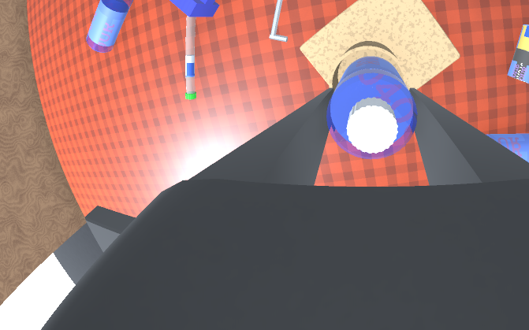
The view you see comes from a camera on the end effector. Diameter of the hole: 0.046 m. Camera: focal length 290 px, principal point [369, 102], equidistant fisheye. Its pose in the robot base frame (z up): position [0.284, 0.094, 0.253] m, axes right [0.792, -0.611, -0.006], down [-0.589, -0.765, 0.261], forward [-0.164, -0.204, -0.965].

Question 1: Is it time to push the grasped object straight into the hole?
Yes. It's lined up and straight, so push it straight in.
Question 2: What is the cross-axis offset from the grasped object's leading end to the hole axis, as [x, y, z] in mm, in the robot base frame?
[-1.6, 1.2, 0.0]
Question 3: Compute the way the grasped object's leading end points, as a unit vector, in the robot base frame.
[-0.01, 0.00, -1.00]
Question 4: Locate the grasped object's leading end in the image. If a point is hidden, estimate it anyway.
[371, 85]
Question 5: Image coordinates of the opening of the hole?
[368, 85]
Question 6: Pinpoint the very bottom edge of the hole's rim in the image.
[368, 119]
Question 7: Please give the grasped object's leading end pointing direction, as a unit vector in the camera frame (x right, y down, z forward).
[0.00, -0.26, 0.97]
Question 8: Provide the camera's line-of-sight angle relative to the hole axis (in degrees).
11.8°
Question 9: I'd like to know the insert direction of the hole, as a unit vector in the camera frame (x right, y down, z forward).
[0.01, -0.26, 0.97]
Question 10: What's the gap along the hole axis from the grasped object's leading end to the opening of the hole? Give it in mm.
Can't tell exactly from nearly end-on: roughly 0 to 16 mm. A side view would settle it.
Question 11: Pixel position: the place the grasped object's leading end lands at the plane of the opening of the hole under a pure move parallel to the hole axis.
[371, 85]
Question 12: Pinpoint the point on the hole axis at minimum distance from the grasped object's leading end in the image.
[368, 85]
